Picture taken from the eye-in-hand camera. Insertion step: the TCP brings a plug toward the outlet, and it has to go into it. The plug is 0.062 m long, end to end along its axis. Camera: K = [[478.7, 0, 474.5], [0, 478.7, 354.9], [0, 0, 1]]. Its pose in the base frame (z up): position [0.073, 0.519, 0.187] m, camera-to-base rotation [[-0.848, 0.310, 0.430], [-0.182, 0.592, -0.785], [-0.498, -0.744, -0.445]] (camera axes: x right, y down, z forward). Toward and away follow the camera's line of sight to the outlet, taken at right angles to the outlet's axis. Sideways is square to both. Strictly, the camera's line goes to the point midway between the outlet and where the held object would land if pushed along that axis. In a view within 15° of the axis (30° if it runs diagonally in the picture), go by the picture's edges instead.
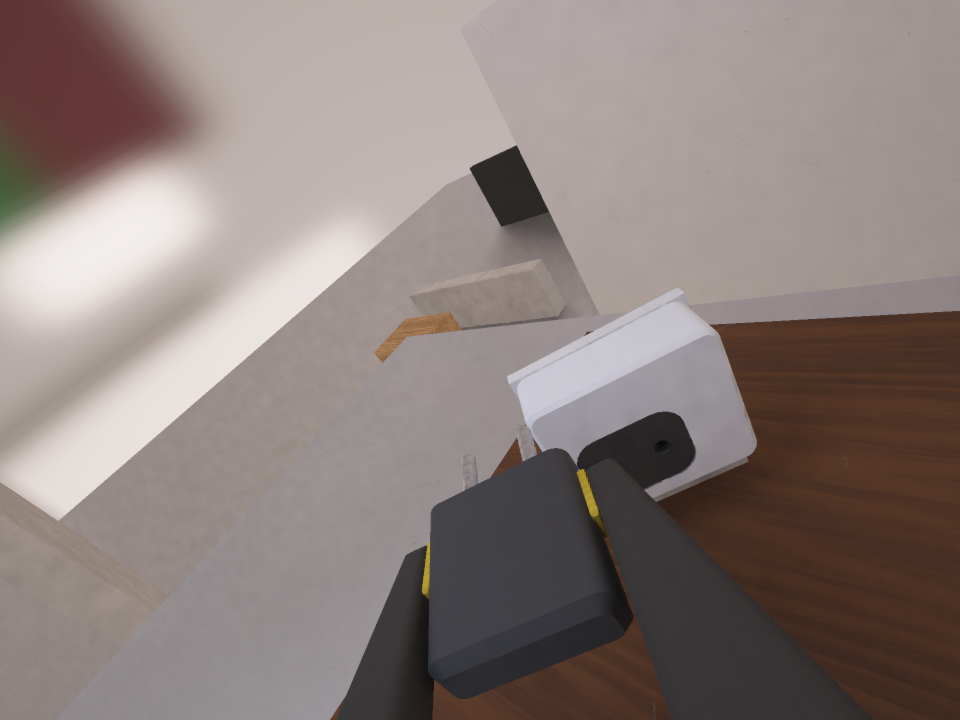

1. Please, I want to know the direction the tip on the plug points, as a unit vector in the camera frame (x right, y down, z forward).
[-0.07, -0.48, 0.88]
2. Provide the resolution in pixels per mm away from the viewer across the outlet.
2.1
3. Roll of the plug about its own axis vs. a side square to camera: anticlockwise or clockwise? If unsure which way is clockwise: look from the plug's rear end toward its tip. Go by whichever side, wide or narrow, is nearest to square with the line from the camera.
Anticlockwise
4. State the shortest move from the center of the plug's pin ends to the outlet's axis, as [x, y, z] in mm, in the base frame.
[-33.4, -10.0, -42.8]
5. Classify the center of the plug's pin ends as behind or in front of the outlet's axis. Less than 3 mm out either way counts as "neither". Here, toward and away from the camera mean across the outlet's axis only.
In front
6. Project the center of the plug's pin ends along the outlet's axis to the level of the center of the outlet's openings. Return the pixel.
(491, 419)
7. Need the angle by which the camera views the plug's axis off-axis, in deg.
40°
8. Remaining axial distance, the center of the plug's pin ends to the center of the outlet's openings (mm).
13.0 mm
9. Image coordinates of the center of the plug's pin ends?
(495, 445)
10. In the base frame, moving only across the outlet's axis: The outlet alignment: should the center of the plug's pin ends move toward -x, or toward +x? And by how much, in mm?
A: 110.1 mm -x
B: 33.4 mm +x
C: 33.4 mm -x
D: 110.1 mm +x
C
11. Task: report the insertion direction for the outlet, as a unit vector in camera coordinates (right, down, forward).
[-0.07, -0.48, 0.88]
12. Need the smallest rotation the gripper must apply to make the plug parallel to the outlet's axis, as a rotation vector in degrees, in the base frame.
[0, 0, 0]
